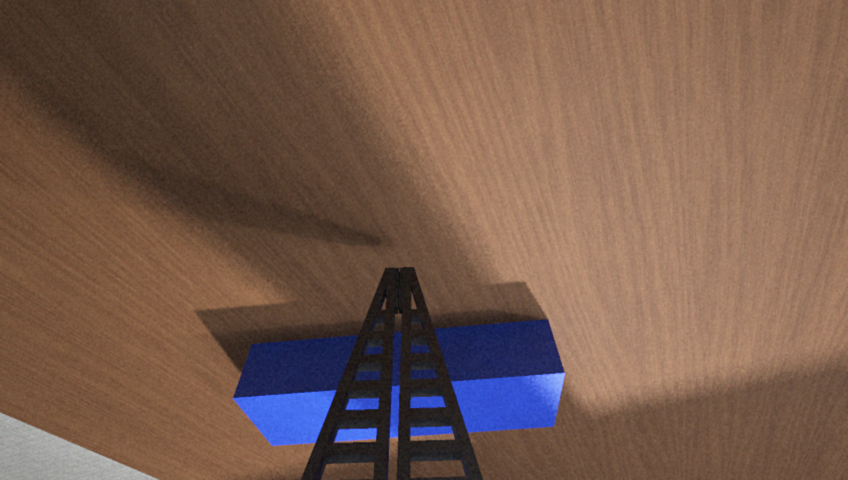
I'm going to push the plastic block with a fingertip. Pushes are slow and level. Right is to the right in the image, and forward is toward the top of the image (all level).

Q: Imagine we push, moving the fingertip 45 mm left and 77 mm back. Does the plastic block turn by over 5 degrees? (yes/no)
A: yes
